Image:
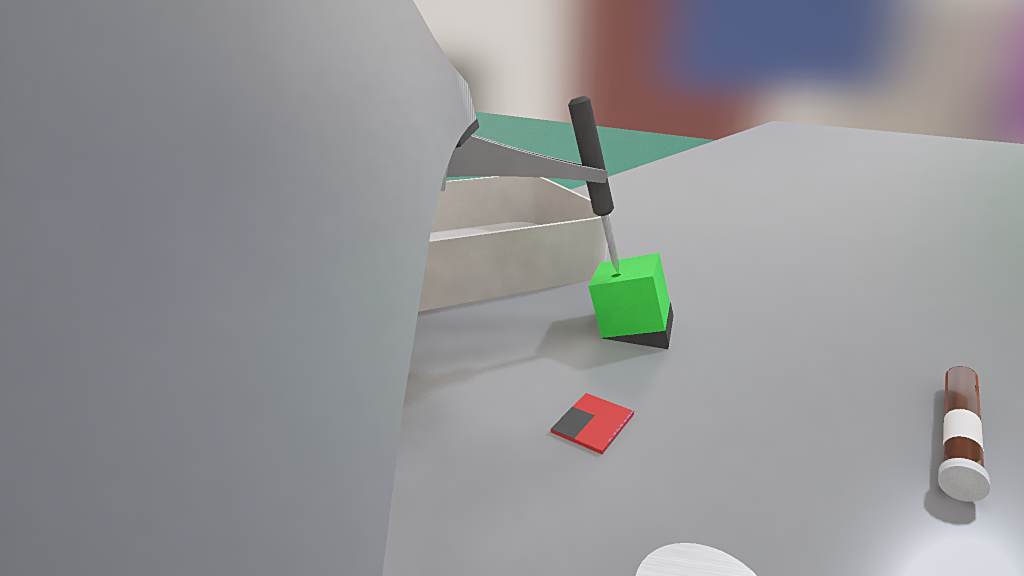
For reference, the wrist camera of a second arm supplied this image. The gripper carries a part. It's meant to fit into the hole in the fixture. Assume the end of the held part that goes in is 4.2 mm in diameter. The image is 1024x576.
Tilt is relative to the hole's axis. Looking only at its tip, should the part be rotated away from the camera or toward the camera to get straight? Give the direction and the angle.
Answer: Toward the camera, 3°
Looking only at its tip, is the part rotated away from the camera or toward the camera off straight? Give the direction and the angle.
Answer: Away from the camera, 3°
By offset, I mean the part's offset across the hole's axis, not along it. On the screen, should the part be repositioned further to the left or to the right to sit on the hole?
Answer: It should be repositioned further to the left.
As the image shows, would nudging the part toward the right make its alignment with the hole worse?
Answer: Yes
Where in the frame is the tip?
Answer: (618, 273)
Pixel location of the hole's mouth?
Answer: (615, 275)
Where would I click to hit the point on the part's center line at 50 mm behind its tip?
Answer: (597, 184)
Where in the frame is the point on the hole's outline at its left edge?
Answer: (610, 276)
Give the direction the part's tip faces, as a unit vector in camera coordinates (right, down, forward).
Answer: [0.27, 0.89, 0.36]
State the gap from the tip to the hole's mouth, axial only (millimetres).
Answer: 1.1 mm
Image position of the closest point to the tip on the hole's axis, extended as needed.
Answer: (615, 273)
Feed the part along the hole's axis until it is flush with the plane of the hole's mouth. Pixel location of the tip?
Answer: (618, 275)
